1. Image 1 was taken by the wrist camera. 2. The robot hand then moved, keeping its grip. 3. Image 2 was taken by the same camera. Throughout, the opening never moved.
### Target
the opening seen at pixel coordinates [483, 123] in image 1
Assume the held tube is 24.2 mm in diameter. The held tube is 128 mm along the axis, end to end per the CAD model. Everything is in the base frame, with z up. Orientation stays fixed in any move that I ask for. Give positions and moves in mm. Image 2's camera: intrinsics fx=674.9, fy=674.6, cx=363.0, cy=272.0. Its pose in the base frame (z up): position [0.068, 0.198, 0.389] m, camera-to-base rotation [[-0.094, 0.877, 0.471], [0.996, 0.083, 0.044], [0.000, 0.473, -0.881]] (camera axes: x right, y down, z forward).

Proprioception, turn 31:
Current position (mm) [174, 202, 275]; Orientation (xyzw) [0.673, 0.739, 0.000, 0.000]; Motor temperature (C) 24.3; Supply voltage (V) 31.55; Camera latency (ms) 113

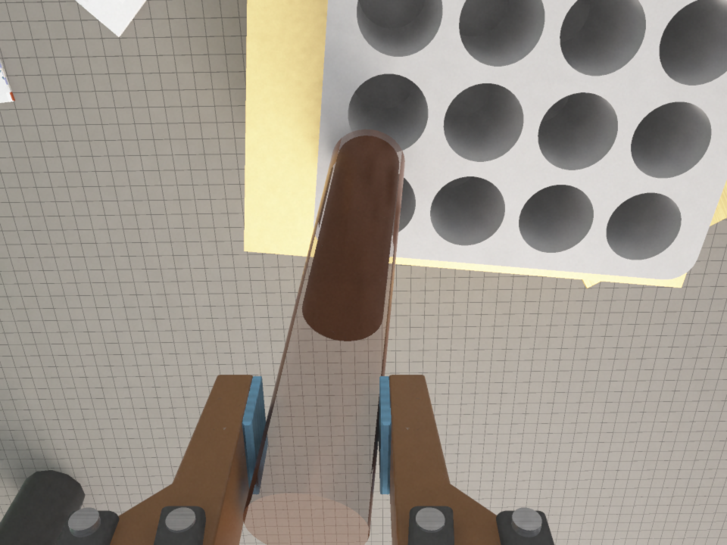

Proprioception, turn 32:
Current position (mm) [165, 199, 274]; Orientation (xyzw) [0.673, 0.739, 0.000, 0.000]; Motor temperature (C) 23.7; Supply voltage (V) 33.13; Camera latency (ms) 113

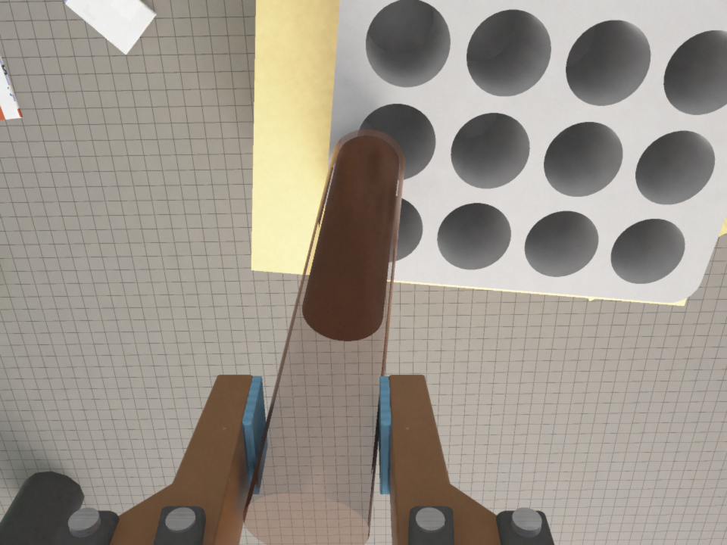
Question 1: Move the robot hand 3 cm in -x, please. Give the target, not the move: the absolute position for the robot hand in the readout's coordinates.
[135, 199, 274]
